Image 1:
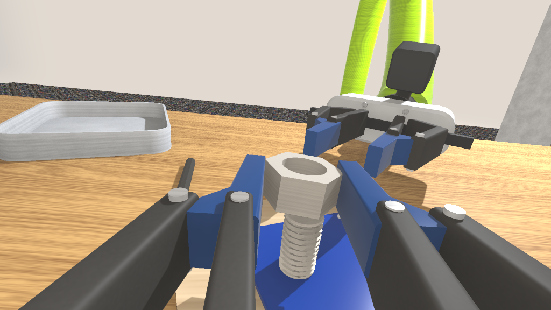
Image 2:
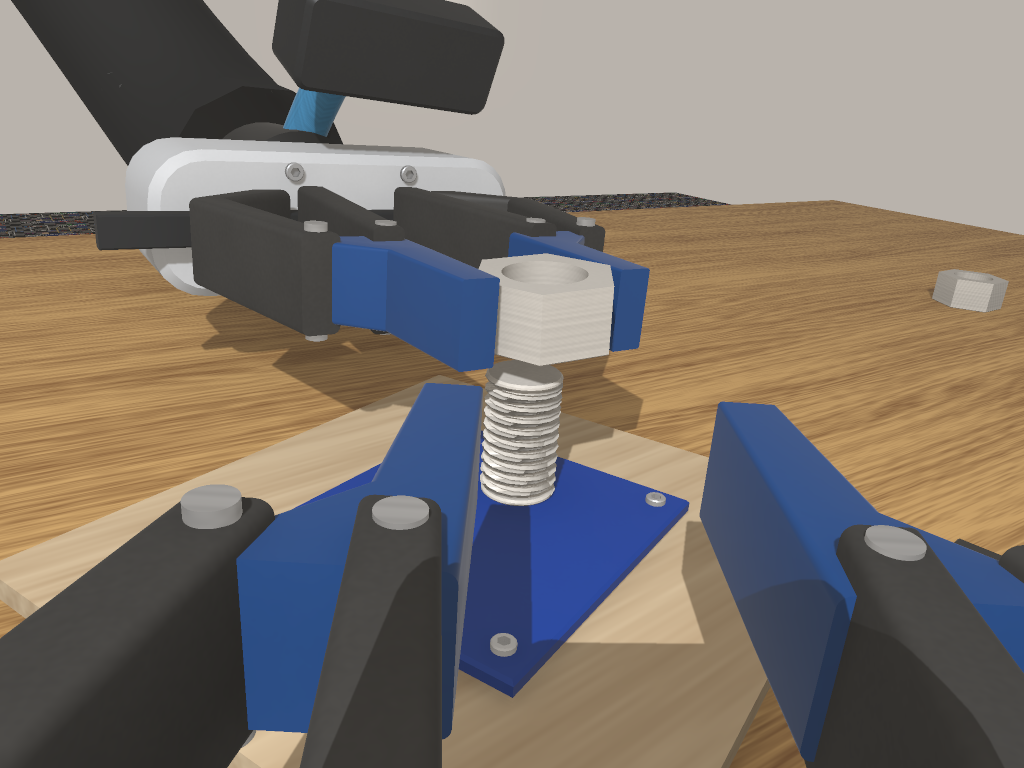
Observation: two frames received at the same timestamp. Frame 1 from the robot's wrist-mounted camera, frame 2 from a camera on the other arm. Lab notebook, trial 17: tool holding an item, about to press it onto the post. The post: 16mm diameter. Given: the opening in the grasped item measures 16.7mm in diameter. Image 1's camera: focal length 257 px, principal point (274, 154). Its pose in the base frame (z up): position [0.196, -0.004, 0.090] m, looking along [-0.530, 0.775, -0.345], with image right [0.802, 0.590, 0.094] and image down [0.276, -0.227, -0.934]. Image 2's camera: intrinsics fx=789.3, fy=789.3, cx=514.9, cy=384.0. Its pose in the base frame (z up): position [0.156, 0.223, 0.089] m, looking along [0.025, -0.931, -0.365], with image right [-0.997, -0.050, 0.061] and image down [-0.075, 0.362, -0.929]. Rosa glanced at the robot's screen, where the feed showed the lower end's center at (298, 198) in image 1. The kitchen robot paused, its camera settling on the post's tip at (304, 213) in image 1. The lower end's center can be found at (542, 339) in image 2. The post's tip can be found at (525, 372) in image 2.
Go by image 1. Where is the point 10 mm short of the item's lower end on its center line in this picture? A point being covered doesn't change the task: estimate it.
(302, 174)

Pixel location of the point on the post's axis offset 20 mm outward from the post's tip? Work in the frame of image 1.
(312, 167)

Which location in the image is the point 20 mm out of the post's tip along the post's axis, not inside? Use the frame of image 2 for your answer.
(531, 273)

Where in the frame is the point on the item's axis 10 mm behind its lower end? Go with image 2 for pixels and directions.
(544, 290)

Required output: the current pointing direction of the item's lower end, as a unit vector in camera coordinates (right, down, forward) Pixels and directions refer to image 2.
[-0.03, 0.92, 0.40]

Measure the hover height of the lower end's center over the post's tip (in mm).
6.5

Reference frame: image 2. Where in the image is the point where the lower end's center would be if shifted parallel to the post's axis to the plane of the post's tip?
(539, 369)

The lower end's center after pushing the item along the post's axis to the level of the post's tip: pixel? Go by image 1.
(295, 212)

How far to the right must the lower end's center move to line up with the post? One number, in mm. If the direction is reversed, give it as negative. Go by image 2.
-2.9

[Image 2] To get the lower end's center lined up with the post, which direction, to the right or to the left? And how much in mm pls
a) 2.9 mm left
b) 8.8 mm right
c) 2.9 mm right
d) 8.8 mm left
a

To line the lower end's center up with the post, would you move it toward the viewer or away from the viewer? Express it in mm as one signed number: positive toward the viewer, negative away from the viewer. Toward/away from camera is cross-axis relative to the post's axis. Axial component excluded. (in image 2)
2.0

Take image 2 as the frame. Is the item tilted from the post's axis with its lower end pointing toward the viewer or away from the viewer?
away

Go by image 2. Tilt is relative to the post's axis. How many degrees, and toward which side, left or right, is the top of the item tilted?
2 degrees, left
